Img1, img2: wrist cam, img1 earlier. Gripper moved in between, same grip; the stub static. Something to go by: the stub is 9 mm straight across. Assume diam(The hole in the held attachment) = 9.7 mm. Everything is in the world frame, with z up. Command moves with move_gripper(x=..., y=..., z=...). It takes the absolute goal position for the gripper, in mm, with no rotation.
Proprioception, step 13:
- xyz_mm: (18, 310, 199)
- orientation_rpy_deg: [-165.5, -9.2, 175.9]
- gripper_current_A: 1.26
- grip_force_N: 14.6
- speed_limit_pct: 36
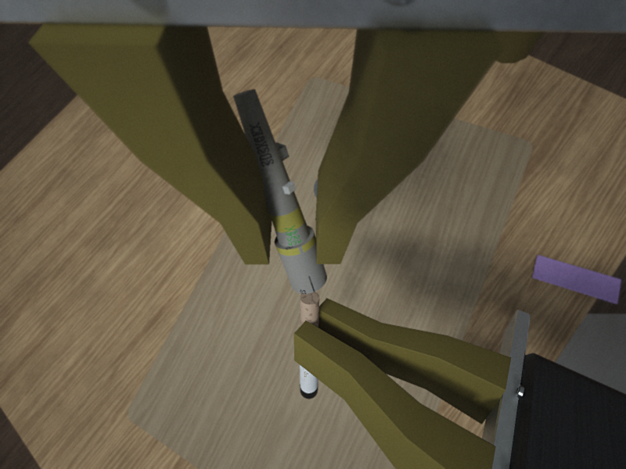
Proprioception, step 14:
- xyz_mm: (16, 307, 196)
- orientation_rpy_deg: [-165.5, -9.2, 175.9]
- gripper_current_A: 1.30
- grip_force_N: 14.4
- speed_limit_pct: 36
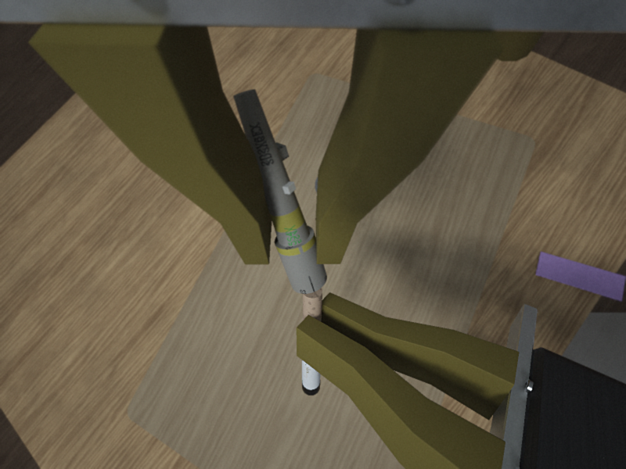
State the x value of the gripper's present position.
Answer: 16
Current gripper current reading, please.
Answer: 1.30 A
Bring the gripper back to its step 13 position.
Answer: move_gripper(x=18, y=310, z=199)
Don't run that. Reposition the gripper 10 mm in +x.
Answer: move_gripper(x=26, y=307, z=196)
